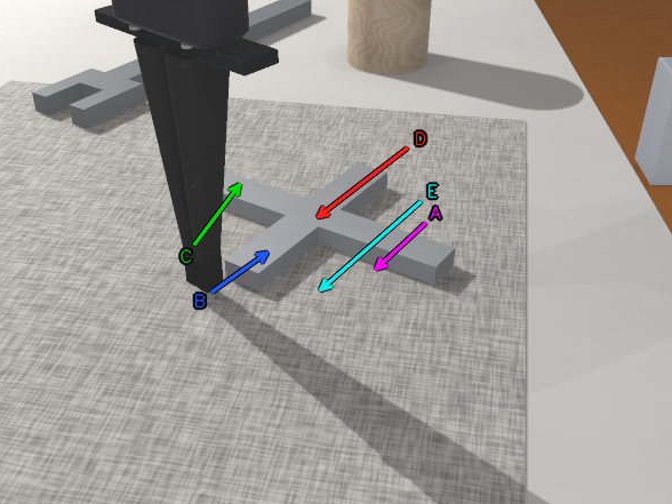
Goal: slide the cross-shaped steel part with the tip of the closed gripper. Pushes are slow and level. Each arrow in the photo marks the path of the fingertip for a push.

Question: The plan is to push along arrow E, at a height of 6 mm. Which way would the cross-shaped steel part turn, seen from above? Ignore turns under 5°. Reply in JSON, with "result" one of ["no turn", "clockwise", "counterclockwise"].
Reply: {"result": "clockwise"}
